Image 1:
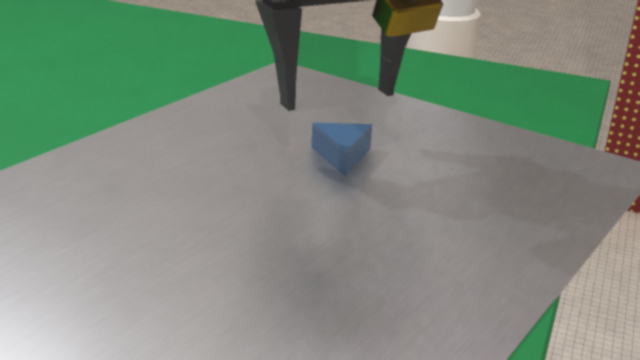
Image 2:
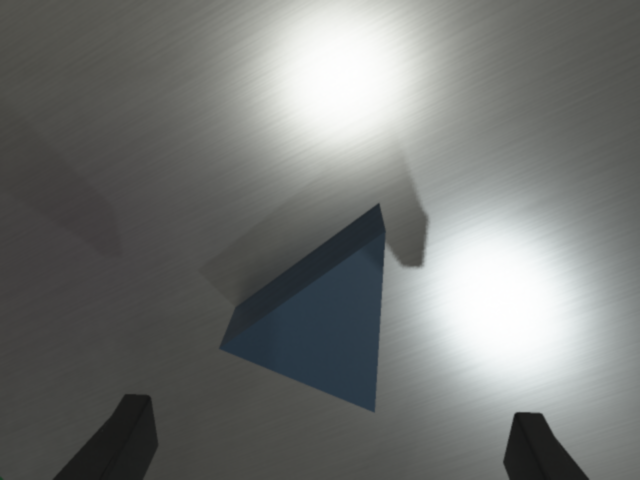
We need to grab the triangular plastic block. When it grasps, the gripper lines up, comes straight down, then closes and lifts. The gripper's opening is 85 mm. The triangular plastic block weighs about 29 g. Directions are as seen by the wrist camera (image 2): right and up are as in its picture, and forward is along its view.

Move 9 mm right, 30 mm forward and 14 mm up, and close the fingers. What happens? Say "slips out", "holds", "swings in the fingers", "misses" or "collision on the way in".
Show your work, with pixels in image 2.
Open fingertips: (217, 338) and (496, 349)
Their height above the table: 15 mm
Way in: clear.
The fingers overlap it by 8 mm from their tips.
Width at the pads: 47 mm
Once gripped, the pads press on it head-on.
Weight: about 29 g
Center of mass: (326, 314), 10 mm horizontally from the middle of where it's gripped
The pads can hold that.
Answer: holds

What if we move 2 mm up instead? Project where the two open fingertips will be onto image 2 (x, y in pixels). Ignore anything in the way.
(155, 414) and (507, 430)

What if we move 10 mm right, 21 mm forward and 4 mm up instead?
(215, 380) and (512, 393)

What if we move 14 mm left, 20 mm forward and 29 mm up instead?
(132, 294) and (429, 305)

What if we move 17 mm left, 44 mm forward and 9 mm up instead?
(151, 344) and (403, 355)

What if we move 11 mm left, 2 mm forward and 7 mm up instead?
(113, 388) and (458, 404)

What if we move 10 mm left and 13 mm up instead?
(113, 369) and (464, 384)

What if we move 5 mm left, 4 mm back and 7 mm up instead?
(127, 397) and (492, 414)
